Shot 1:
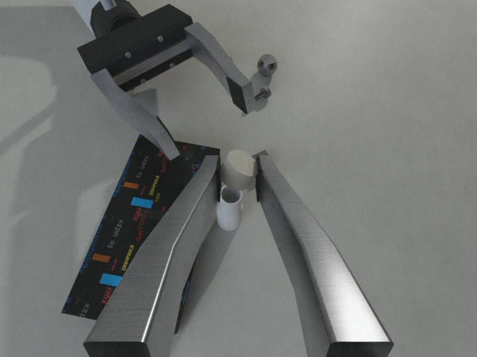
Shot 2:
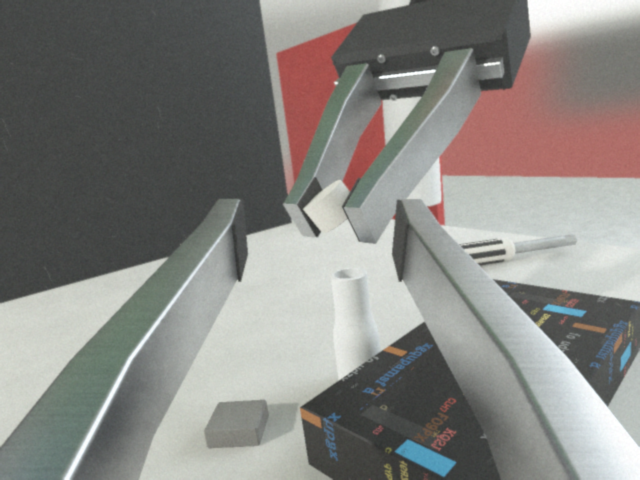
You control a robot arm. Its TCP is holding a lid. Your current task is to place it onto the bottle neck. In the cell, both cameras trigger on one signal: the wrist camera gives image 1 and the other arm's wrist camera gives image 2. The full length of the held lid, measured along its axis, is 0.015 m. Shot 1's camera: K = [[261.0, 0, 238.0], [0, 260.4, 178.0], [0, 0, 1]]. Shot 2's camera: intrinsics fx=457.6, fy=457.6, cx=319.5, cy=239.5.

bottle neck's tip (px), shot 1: (230,194)
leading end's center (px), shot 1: (233,177)
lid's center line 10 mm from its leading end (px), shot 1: (240,167)
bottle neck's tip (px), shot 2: (348,273)
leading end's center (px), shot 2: (340,218)
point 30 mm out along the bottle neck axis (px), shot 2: (341,214)
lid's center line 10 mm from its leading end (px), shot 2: (327,202)
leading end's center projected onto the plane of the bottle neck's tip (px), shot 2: (347,273)
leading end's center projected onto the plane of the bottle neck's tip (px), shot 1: (232,194)
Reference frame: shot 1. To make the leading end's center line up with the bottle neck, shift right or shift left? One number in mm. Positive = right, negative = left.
-0.8
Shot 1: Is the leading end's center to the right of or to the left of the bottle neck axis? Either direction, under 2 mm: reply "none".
none
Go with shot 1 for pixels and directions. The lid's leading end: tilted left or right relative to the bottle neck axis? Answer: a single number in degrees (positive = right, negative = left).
-23.8
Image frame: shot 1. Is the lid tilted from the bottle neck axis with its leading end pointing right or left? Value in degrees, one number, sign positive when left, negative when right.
23.8
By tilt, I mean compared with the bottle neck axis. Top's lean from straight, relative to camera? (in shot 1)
20.8° away from the camera.
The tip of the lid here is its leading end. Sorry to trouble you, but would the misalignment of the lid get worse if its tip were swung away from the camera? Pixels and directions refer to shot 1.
No
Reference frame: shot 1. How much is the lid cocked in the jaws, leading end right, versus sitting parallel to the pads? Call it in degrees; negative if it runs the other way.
-27.6
